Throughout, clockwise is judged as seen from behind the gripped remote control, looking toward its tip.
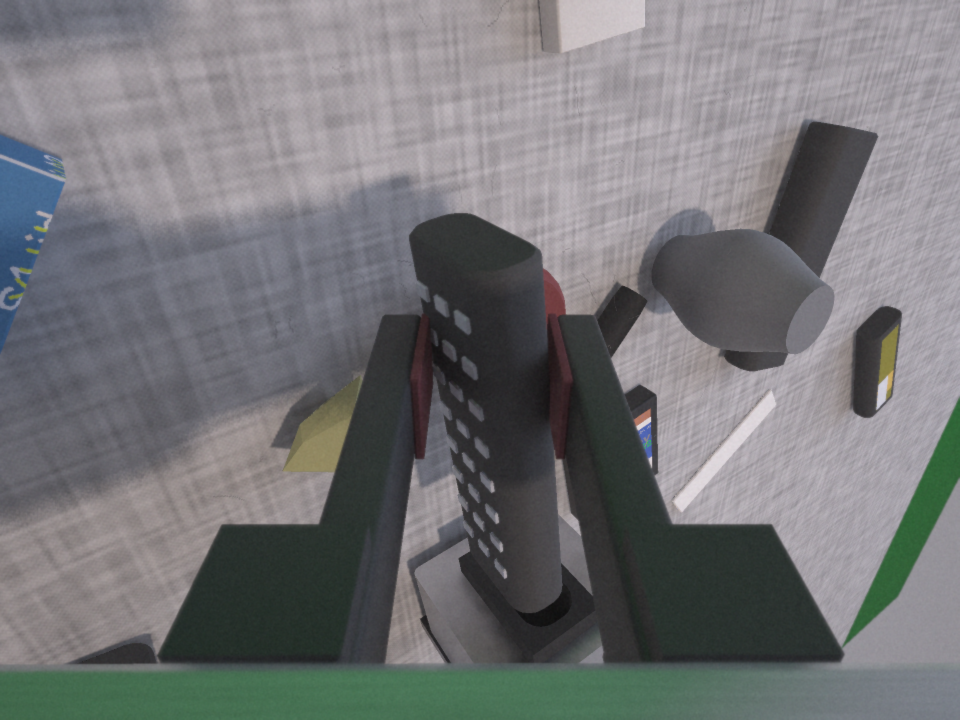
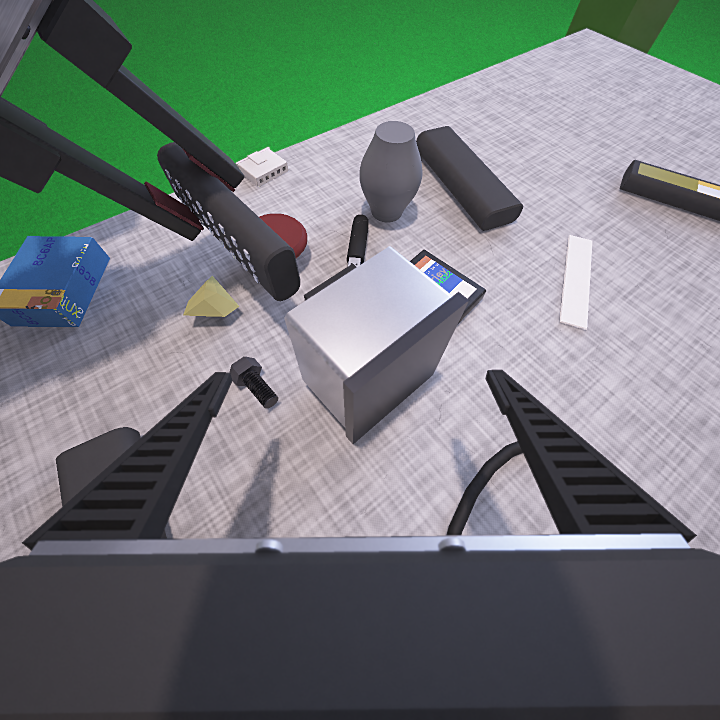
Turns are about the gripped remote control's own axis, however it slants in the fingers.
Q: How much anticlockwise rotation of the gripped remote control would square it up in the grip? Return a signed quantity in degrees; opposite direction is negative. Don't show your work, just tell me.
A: -32
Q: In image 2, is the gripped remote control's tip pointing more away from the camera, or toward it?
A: Toward
